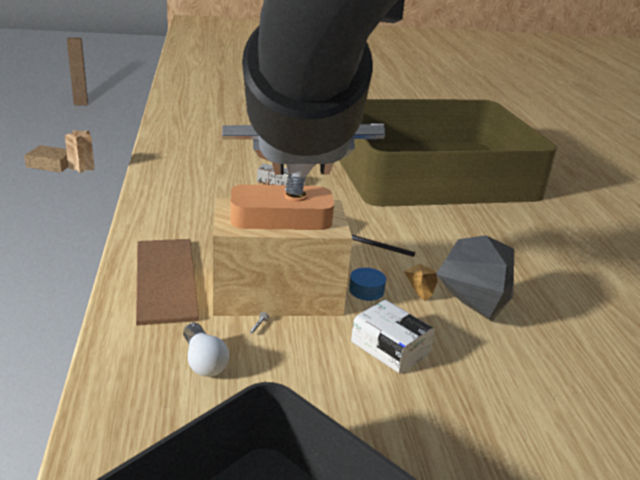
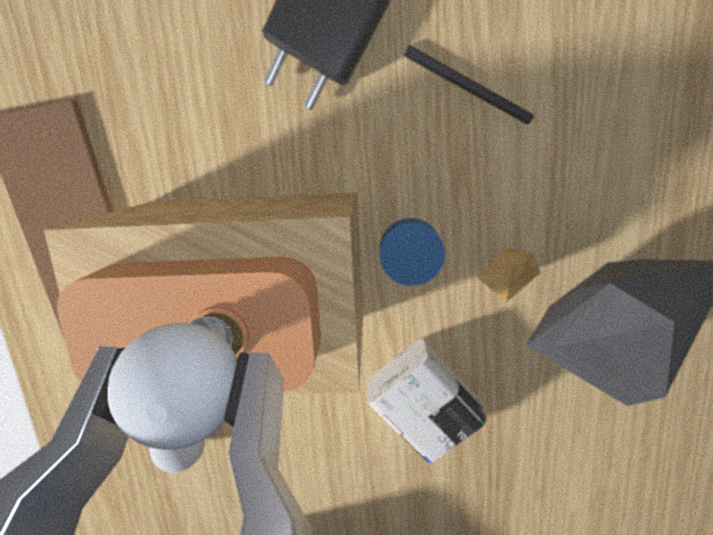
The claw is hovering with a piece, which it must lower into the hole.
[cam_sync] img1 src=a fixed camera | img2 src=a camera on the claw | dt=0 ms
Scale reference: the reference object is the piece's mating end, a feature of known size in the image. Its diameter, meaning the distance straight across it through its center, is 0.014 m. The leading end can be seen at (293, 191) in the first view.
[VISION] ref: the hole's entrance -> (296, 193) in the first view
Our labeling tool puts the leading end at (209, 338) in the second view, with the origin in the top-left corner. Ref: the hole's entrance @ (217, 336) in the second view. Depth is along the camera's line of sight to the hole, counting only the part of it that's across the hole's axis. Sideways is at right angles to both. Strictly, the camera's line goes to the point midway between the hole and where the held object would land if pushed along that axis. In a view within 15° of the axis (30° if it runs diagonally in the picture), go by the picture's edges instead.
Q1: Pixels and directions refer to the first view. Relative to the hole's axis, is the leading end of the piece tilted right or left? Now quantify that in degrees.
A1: 7.8 degrees left

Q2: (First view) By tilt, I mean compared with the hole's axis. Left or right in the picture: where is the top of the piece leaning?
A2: Right

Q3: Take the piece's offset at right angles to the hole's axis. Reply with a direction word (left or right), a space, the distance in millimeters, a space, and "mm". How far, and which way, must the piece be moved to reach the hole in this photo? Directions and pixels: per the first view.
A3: right 2 mm

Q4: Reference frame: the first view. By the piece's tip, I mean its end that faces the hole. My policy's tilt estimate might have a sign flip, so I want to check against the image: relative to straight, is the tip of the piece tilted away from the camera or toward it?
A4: The tip is tilted toward the camera.
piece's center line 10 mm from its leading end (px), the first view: (296, 179)
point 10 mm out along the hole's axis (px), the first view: (297, 181)
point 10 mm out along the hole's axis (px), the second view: (204, 353)
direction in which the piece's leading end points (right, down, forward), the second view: [-0.11, -0.17, 0.98]
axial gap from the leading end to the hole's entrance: 0.001 m
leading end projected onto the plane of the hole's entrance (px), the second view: (210, 336)
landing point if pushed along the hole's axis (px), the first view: (293, 193)
